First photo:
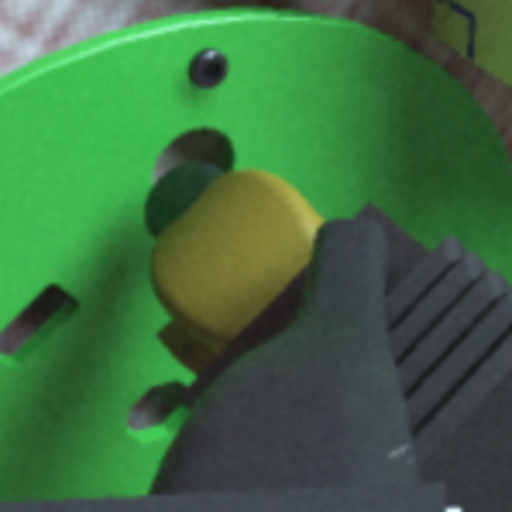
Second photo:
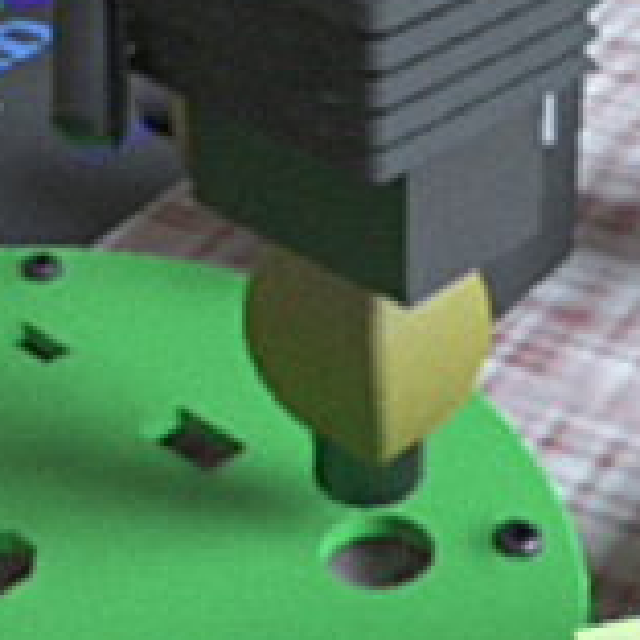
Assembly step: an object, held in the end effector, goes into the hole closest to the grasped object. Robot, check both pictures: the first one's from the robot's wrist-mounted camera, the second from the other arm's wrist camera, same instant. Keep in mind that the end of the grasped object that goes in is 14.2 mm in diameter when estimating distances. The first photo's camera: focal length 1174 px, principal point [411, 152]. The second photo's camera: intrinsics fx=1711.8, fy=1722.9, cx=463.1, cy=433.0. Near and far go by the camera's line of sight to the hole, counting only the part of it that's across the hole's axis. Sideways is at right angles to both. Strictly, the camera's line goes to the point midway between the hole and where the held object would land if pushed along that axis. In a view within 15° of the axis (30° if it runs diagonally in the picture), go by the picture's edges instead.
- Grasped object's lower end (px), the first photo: [184, 200]
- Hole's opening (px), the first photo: [194, 168]
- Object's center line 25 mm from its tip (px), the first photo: [268, 286]
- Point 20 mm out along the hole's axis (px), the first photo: [258, 229]
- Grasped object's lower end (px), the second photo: [368, 475]
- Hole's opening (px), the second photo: [378, 550]
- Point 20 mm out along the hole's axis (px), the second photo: [376, 423]
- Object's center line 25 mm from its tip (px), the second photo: [365, 307]
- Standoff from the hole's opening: 8 mm
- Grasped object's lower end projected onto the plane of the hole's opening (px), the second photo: [369, 522]
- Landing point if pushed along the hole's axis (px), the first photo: [161, 177]
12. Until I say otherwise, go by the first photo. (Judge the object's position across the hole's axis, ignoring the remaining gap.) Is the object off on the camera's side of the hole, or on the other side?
the camera's side
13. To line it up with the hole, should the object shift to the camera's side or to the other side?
the other side
